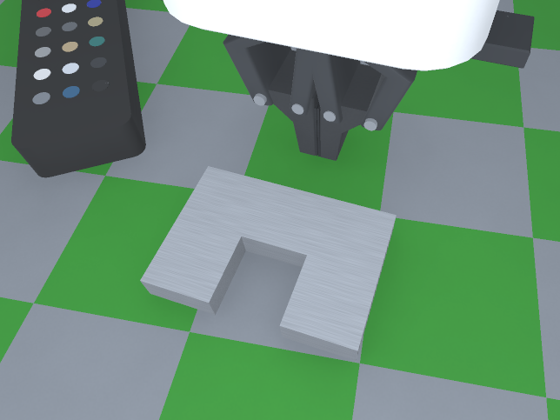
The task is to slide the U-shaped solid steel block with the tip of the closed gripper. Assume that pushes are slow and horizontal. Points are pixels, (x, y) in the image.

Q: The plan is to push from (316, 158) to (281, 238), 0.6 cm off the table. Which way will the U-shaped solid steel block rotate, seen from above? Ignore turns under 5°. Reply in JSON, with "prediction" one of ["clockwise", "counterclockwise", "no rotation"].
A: {"prediction": "no rotation"}
